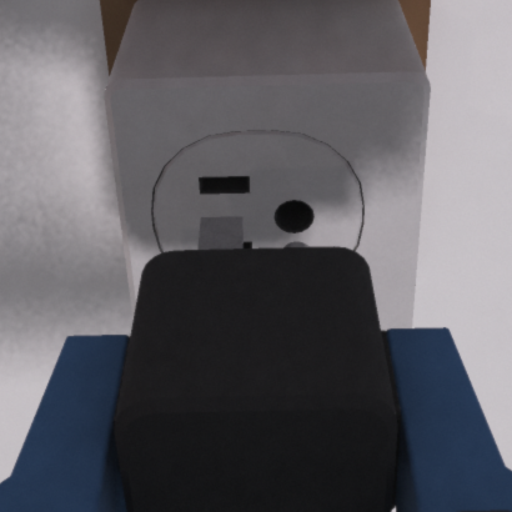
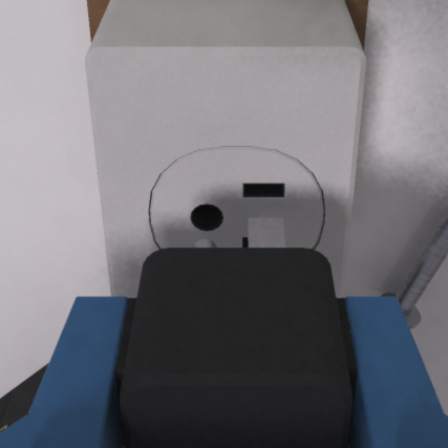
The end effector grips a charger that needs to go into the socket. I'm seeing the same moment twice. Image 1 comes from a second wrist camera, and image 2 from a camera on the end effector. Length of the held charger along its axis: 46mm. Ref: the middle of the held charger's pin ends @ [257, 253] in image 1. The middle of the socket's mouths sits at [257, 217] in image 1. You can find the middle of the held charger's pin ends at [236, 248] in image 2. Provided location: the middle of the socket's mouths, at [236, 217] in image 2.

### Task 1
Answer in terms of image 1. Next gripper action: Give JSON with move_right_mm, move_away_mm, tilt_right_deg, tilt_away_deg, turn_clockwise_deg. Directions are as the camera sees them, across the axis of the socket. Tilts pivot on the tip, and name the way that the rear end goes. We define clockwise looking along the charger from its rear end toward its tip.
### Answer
{"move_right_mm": 0.0, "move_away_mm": 0.0, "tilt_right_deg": 0, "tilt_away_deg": 0, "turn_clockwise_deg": 0}
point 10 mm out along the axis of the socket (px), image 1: [257, 254]
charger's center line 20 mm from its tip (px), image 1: [258, 342]
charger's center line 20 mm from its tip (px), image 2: [236, 323]
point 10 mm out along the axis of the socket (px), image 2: [236, 249]
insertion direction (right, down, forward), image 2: [0.00, -0.51, 0.86]
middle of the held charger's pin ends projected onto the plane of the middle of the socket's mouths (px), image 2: [236, 217]
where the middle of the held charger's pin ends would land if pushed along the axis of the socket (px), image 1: [257, 217]
